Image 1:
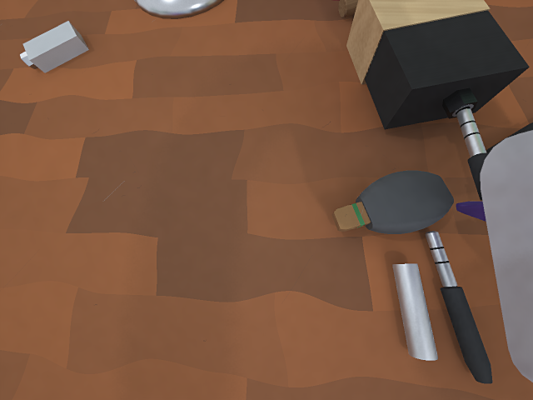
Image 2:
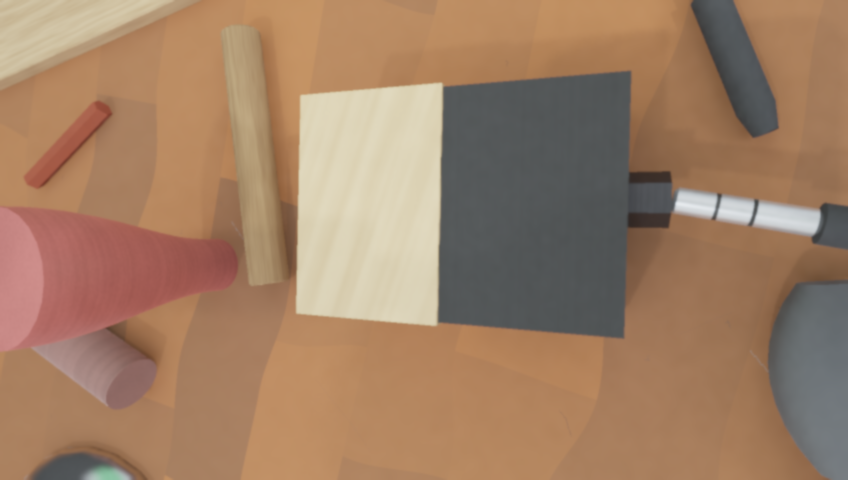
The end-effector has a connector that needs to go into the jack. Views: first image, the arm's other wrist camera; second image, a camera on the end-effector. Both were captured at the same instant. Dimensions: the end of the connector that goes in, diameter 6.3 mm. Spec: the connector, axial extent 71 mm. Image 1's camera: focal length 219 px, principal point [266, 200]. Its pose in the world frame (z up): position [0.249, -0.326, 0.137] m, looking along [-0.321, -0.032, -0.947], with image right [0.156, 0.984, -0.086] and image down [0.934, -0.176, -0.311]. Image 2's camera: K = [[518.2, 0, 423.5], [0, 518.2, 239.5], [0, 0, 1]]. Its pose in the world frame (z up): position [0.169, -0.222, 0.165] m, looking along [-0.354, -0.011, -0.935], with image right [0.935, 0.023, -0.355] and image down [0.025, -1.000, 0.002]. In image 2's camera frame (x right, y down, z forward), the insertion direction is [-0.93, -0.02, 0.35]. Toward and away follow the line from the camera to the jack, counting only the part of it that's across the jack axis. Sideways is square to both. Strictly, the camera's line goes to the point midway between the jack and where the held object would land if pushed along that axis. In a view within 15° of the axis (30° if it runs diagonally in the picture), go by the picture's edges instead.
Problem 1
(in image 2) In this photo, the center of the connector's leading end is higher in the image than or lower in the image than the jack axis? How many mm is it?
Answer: 0.0 mm
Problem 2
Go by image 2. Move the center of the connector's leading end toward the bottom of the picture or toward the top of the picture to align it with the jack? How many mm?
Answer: 0.0 mm
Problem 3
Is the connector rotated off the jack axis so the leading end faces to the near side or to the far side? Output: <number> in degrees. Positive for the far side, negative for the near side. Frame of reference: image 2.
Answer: +3
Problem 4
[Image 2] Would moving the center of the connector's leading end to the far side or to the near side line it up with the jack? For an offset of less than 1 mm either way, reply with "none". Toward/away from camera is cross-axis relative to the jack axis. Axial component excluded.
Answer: none
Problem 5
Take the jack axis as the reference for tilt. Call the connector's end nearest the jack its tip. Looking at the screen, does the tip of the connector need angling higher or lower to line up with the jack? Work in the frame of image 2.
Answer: Lower
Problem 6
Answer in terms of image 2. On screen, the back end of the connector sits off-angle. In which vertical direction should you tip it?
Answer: Up
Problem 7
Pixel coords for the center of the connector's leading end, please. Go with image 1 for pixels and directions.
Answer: [463, 111]
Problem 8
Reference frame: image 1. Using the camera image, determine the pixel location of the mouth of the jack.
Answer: [462, 110]
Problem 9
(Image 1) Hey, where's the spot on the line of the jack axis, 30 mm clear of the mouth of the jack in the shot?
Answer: [488, 156]
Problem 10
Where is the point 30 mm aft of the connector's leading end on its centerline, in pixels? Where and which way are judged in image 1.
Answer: [479, 157]
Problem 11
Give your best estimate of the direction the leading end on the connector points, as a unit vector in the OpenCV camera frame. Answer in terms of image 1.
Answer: [0.03, -0.94, 0.34]
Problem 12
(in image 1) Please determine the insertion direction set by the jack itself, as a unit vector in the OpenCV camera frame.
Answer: [-0.16, -0.93, 0.32]
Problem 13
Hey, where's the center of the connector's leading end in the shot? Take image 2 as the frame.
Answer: [672, 199]
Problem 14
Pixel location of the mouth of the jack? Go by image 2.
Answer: [669, 199]
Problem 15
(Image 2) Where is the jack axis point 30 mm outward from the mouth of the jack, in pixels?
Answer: [818, 199]
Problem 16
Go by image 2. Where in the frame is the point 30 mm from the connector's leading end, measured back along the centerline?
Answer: [819, 223]
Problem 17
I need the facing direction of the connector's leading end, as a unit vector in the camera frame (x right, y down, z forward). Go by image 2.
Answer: [-0.90, -0.20, 0.38]
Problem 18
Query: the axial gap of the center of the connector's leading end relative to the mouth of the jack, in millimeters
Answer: 0.6 mm
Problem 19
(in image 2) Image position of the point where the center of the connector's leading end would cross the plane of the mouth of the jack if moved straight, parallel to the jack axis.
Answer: [669, 199]
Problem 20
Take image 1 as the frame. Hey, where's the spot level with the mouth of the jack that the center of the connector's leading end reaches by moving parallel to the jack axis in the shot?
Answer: [462, 110]
